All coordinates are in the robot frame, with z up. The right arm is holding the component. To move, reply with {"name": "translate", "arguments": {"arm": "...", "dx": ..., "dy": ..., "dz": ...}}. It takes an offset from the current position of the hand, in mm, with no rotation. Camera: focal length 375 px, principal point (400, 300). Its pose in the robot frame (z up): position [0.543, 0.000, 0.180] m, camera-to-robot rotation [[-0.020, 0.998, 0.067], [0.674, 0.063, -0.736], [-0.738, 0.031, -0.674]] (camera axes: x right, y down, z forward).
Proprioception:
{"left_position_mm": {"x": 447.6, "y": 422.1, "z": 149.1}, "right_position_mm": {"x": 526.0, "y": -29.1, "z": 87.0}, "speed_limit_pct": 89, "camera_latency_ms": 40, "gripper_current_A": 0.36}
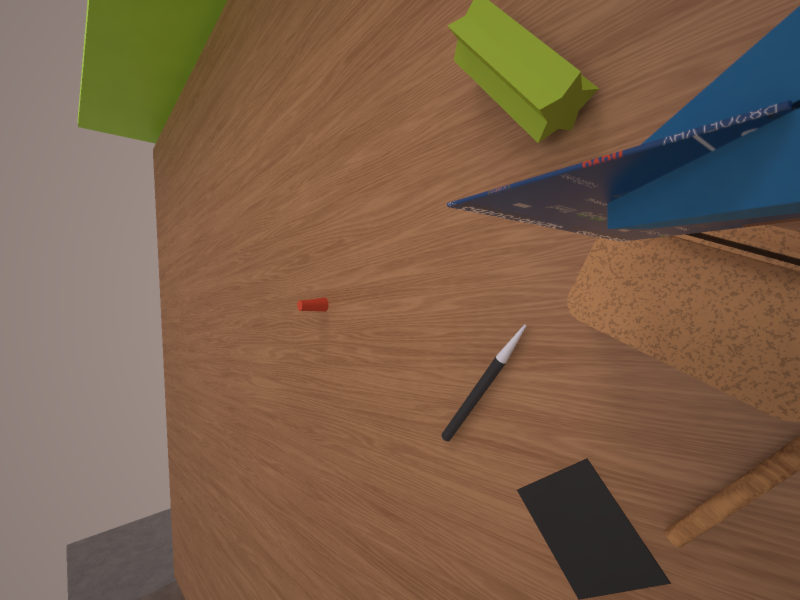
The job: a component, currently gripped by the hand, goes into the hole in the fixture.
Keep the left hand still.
{"name": "translate", "arguments": {"arm": "left", "dx": 0.0, "dy": 0.0, "dz": 0.0}}
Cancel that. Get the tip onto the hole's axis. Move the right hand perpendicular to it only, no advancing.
{"name": "translate", "arguments": {"arm": "right", "dx": -0.1, "dy": -0.2, "dz": 0.0}}
